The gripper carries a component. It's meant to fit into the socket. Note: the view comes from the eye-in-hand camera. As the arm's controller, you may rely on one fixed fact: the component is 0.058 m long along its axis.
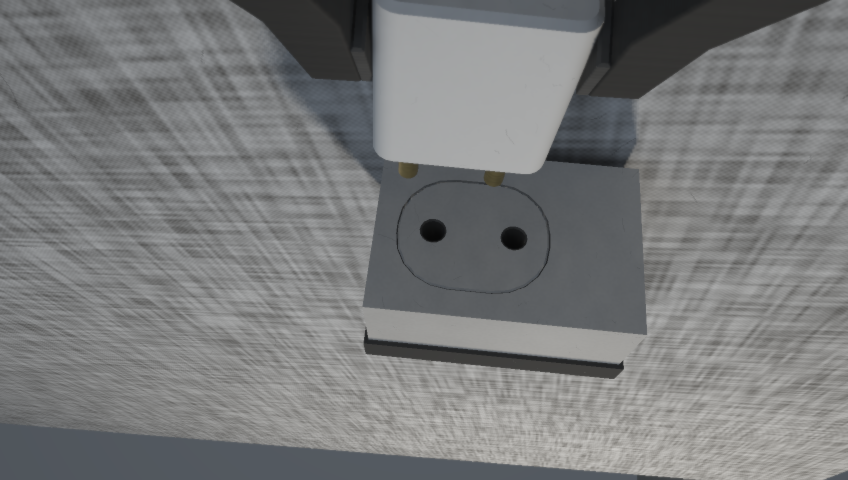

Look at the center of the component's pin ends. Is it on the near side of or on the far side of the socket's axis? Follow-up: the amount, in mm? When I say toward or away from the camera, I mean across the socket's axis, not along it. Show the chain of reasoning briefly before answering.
Tip at [450, 175], socket at [473, 234]
Gap along the axis ≈ 13.0 mm
Pushed straight in, it lands at [447, 204]
Its miss has a component of 26.7 px to the far side
Scale that way ≈ 3.71 px/mm
Offset = 26.7 / 3.71 = 7.2 mm
So: 7.2 mm to the far side

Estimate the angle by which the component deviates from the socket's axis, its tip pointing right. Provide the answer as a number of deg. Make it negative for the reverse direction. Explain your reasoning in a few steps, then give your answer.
Tip at [450, 175]
50 mm back along its center line: [483, 8]
If it were straight, that would be at [465, 5]
The difference has a component of 17.9 px right
At about 6.42 px/mm, that's 17.9 / 6.42 = 2.8 mm
Its back end leans asin(2.8 / 50) = 3° that way, so its tip points left
So: -3

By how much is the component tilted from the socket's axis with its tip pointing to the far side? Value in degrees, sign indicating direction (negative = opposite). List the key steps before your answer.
If it were straight, the component would be seen about 32° from end-on
It's seen about 32° from end-on
Its back end leans 32 - 32 = 0°
So: 0

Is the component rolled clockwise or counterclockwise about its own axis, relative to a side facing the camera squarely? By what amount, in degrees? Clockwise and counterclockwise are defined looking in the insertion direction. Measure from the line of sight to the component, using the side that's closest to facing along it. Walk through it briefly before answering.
Across its tip, its midline runs from [398, 170] to [502, 180]
Square to the camera, that would run from [399, 165] to [501, 185]
So it's rolled about 6° counterclockwise
So: 6° counterclockwise

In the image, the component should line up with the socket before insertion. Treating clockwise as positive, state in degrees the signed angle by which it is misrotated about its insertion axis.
-2°
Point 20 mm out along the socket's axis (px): [480, 190]
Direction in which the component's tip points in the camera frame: [-0.07, 0.43, 0.90]
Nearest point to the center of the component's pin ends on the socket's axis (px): [478, 207]
